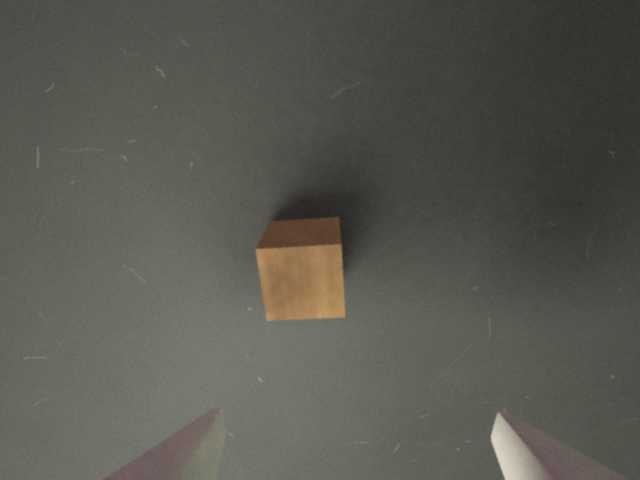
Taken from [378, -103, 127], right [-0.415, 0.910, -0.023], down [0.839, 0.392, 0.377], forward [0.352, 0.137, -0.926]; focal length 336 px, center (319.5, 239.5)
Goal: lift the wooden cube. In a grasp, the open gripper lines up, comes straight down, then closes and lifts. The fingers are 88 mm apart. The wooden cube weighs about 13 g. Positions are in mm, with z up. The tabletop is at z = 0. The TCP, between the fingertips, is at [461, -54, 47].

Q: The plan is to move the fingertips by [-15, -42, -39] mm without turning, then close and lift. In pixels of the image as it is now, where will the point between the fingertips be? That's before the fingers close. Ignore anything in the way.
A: [274, 280]

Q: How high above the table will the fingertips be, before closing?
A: 8 mm

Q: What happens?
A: It's held firmly, and lifts cleanly.

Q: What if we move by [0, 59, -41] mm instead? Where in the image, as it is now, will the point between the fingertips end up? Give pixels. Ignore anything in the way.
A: [464, 384]

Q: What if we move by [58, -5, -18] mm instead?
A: [282, 468]

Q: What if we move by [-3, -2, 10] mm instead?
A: [360, 444]

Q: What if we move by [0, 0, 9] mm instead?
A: [360, 447]

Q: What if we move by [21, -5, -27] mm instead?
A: [319, 393]

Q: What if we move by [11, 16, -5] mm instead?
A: [382, 442]
